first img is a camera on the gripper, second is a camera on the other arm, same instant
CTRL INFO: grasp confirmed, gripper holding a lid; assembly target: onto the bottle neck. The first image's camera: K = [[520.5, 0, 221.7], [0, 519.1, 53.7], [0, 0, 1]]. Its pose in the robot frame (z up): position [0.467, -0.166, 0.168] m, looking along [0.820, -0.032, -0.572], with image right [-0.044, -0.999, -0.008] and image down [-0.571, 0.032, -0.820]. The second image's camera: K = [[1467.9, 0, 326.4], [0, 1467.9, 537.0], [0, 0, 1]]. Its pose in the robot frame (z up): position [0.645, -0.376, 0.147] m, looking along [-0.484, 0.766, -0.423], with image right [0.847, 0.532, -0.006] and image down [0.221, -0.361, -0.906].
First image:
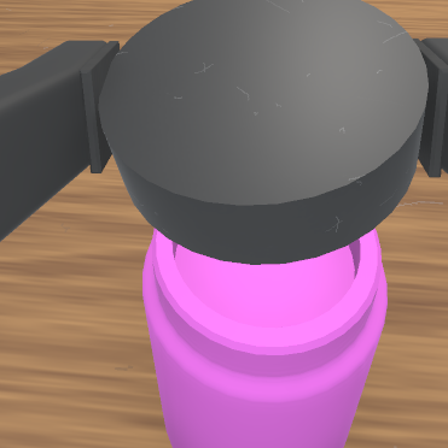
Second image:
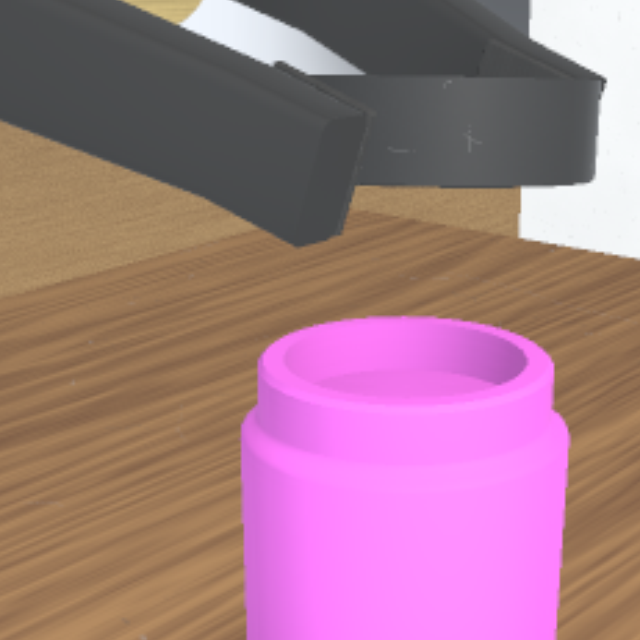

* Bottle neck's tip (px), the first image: (265, 234)
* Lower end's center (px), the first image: (264, 129)
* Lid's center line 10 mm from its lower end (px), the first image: (259, 89)
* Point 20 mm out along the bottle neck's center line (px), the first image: (269, 169)
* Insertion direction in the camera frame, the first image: [0.01, 0.82, 0.57]
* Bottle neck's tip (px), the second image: (405, 357)
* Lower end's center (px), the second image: (420, 176)
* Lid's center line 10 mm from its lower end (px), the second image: (422, 108)
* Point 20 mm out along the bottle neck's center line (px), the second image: (407, 234)
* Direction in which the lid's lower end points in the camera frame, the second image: [-0.02, 0.96, 0.29]
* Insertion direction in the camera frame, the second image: [0.01, 0.91, 0.42]
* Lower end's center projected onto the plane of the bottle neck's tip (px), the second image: (416, 356)
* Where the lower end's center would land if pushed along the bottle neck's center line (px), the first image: (259, 229)
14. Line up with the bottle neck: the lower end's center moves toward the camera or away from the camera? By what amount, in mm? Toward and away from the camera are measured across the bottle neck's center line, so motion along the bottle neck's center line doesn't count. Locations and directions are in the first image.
Toward, 1 mm
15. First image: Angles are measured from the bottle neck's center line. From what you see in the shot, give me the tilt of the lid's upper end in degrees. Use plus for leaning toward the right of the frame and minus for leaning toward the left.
-7°
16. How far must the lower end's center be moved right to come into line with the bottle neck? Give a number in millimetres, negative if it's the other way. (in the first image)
1
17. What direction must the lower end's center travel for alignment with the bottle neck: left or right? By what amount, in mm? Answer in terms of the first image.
Right, 1 mm
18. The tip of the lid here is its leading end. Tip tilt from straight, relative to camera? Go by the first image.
4° away from the camera.
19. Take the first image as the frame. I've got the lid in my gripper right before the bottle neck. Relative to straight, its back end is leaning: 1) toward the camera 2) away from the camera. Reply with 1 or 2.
1
